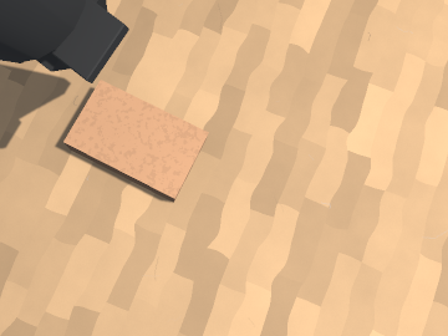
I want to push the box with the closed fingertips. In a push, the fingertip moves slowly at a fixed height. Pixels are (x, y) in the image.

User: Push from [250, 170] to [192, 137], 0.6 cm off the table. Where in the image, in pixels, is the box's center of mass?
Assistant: [137, 141]

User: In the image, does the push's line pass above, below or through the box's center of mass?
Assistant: Above it

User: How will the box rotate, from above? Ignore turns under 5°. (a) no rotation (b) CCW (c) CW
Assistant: b
